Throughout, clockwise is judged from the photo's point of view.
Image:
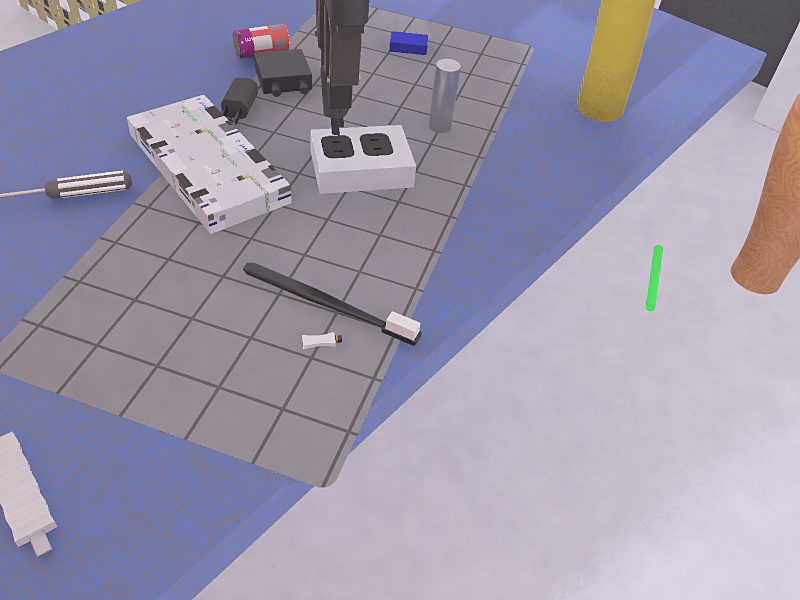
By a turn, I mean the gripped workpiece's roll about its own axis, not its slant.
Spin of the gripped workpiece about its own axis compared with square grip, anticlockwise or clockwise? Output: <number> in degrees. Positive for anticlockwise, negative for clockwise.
-24
